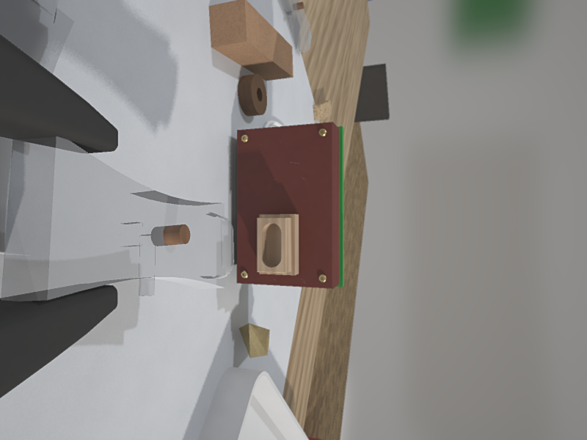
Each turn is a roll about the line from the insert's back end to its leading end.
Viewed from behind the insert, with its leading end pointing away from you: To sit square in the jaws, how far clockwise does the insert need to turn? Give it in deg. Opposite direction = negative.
5
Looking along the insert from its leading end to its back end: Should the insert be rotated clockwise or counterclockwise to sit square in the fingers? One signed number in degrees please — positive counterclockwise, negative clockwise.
5
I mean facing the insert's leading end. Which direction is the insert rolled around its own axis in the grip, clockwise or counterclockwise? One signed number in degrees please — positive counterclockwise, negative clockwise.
-5
